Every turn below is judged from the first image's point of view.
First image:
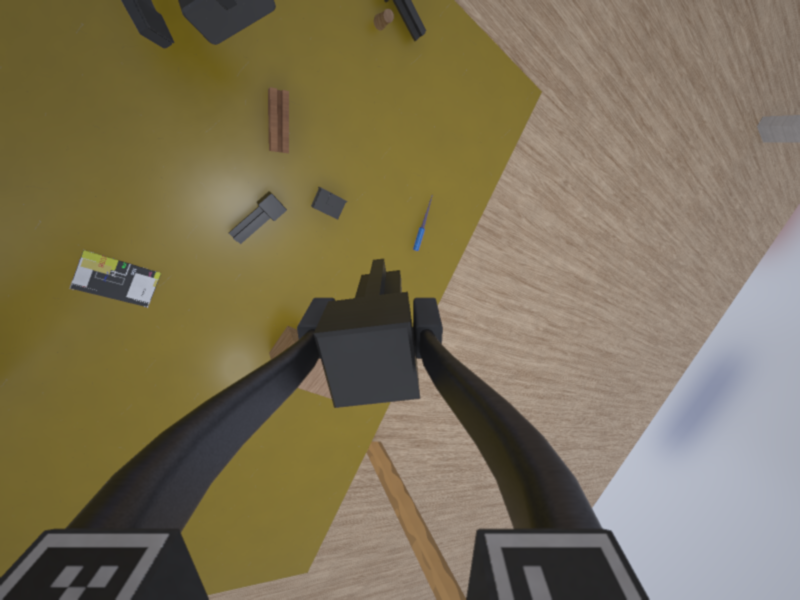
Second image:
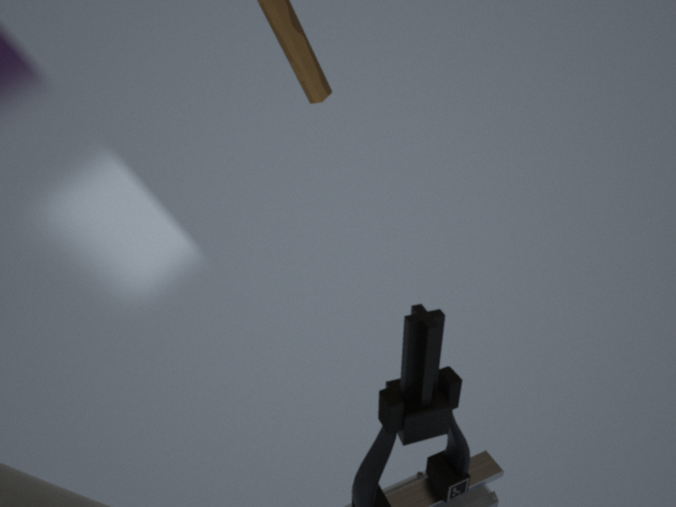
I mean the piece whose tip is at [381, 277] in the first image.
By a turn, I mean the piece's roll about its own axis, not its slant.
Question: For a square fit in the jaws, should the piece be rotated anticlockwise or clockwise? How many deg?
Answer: clockwise, 8°
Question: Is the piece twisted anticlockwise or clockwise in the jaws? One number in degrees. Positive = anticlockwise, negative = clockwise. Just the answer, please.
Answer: 8
